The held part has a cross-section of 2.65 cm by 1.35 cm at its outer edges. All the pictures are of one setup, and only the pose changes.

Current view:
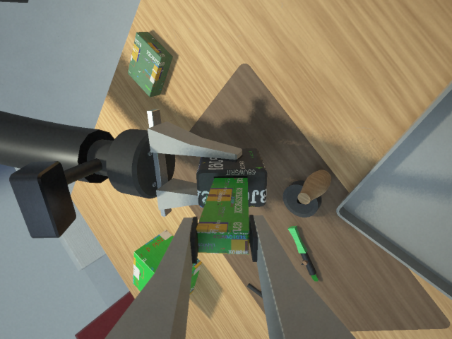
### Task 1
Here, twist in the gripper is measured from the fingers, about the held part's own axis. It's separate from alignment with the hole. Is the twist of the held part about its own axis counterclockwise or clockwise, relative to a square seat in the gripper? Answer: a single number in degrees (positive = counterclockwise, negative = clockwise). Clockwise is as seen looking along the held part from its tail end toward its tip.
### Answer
0

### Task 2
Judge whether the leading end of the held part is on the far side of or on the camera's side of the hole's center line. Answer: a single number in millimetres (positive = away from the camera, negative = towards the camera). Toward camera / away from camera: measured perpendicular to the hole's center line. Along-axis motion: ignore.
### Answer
0.1

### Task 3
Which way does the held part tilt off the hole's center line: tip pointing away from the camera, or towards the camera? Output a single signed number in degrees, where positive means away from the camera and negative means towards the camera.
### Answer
6
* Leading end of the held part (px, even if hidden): (231,185)
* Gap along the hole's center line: 2.5 mm

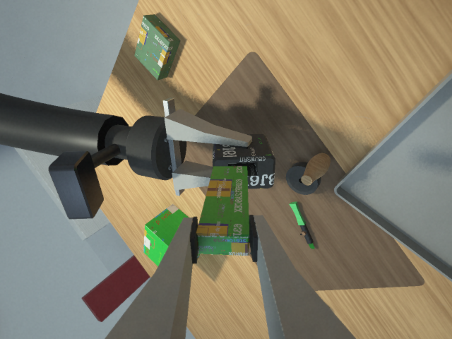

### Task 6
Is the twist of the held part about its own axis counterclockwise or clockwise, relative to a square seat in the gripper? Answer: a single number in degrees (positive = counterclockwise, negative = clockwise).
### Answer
0

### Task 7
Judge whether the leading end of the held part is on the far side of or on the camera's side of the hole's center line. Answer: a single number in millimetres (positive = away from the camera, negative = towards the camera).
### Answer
-14.9

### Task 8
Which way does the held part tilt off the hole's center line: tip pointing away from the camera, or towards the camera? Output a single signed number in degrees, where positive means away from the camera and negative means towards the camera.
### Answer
5
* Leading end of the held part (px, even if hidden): (230,173)
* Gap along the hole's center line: 30.1 mm

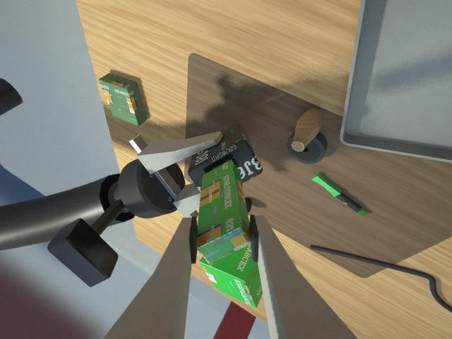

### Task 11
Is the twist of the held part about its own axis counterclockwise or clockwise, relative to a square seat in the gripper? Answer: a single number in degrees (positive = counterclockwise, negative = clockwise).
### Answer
29

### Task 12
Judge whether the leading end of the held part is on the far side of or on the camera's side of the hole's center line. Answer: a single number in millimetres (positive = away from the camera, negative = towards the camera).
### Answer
-0.1

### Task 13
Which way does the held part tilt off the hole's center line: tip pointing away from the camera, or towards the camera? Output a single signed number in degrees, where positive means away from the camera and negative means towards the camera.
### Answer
0
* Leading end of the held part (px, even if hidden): (221,173)
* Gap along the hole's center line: 11.8 mm

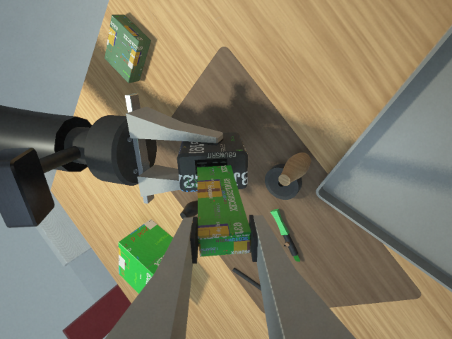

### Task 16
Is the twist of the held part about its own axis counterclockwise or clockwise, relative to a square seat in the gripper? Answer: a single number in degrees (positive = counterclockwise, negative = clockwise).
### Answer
0

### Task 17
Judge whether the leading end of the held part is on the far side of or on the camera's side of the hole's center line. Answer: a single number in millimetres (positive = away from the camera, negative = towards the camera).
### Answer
2.4

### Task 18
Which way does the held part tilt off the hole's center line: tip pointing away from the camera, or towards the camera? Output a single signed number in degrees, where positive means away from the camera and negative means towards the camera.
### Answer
0
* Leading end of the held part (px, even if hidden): (214,173)
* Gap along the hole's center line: 7.6 mm
